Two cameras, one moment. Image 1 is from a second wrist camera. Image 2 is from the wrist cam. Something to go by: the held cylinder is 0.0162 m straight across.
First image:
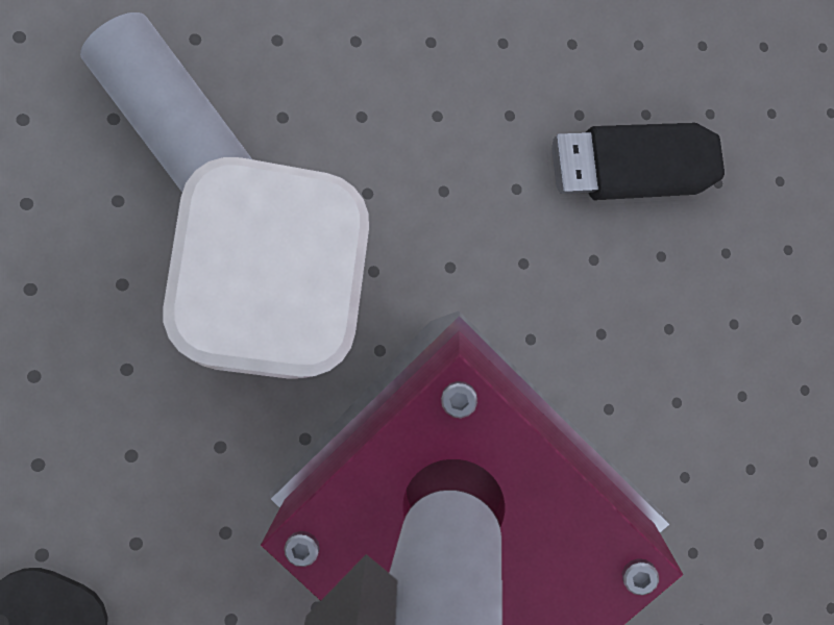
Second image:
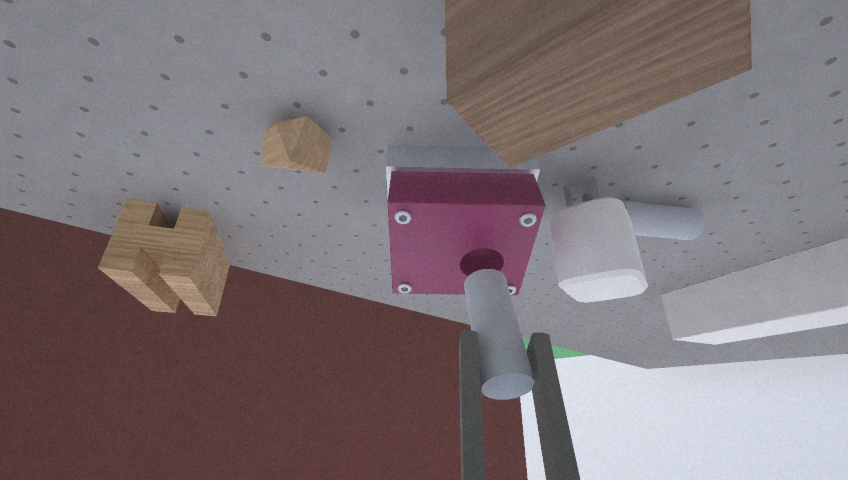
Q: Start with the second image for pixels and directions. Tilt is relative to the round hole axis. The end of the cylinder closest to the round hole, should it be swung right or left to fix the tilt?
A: It should be swung right.
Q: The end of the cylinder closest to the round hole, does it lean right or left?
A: It leans left.
